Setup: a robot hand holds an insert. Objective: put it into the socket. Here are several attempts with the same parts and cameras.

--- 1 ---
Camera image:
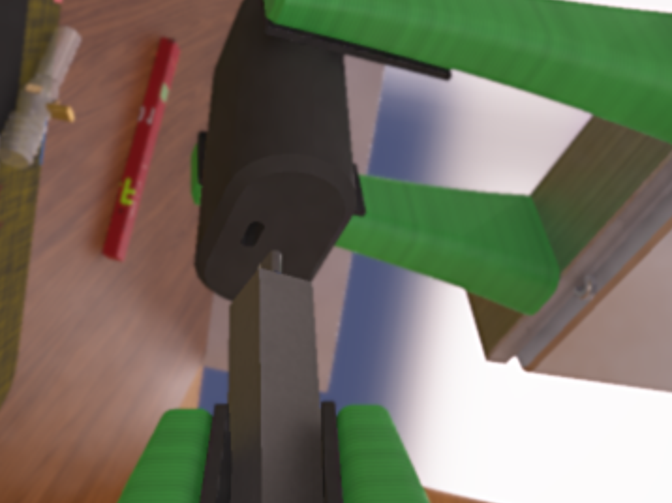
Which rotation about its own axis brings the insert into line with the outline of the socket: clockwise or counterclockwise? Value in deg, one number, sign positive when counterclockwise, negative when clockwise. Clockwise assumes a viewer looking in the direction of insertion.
6

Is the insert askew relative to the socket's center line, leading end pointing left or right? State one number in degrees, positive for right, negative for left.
-2

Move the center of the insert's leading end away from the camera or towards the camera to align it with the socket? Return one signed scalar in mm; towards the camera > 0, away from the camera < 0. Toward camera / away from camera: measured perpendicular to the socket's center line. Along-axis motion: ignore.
-3

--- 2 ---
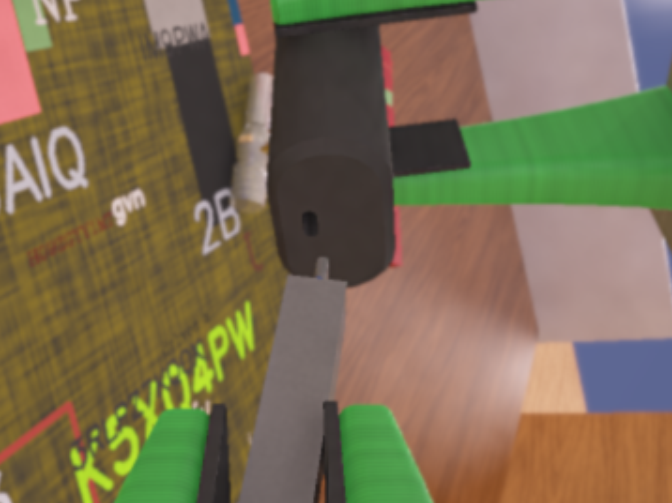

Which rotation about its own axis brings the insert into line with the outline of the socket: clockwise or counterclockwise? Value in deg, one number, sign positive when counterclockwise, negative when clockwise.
5

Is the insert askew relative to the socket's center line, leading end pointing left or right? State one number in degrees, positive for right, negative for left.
8

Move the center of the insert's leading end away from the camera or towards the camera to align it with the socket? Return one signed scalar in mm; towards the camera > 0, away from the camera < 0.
-5

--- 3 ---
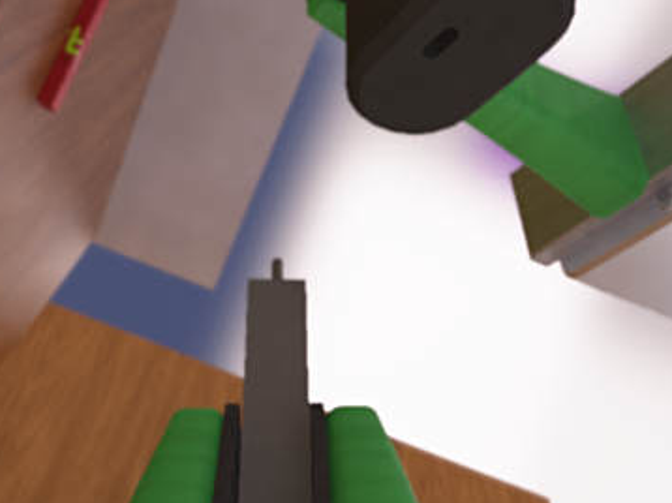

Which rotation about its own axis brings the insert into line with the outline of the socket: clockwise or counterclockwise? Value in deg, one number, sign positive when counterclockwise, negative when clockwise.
-34

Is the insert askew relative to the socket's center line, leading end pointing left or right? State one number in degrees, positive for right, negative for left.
-3

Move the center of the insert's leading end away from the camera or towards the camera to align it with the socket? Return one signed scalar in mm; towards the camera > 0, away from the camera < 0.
25

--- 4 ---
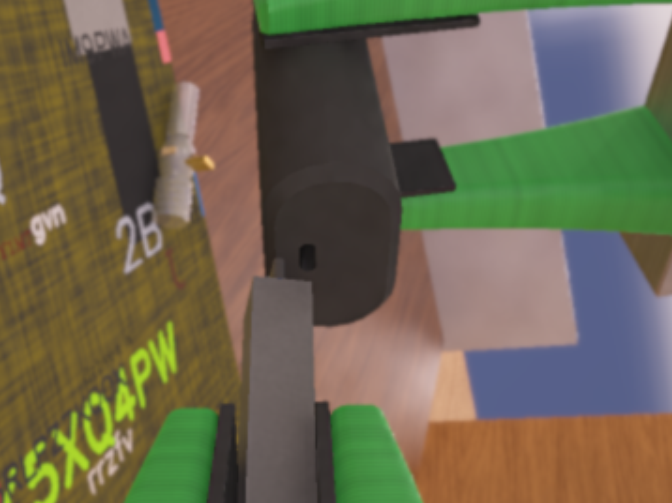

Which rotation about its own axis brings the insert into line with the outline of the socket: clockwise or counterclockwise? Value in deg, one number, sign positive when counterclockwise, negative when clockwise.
11

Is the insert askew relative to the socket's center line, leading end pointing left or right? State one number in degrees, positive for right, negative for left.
3

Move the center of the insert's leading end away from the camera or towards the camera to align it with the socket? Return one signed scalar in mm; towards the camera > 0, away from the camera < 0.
1

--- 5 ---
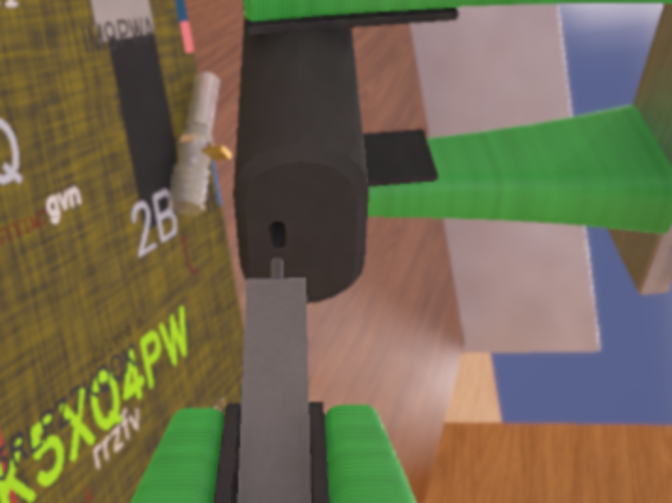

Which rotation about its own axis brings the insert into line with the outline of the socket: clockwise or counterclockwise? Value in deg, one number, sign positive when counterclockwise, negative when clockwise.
0

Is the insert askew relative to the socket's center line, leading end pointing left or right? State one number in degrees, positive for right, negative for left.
0

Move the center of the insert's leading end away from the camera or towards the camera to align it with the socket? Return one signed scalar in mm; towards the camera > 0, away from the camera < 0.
0

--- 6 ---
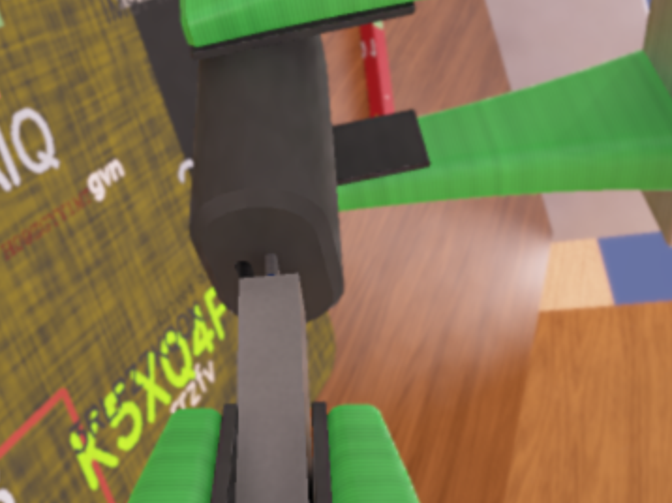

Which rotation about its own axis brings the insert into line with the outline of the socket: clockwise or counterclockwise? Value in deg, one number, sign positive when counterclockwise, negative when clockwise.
4

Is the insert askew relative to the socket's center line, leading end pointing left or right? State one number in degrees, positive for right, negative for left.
0

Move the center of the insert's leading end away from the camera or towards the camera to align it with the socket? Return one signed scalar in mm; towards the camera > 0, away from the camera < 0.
-2
